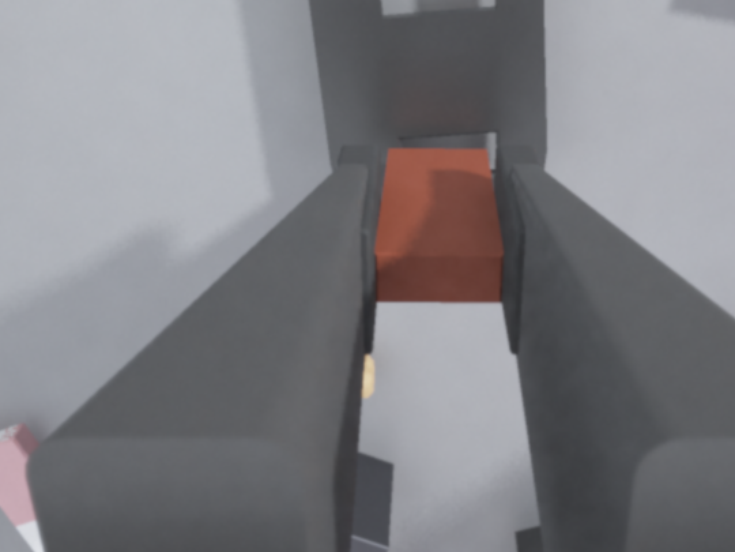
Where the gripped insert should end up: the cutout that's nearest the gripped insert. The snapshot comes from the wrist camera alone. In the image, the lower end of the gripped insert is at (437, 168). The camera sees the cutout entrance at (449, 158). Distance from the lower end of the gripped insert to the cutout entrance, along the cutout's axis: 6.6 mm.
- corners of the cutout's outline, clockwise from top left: (400, 140), (496, 133), (498, 174), (403, 181)
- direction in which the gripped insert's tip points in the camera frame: [0.02, -0.41, 0.91]
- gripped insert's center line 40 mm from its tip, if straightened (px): (438, 261)
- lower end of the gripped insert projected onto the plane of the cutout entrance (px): (437, 156)
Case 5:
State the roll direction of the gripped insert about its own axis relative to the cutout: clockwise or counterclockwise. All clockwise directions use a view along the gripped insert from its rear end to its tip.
clockwise
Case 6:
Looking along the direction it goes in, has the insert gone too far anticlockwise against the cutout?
No
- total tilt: 0°
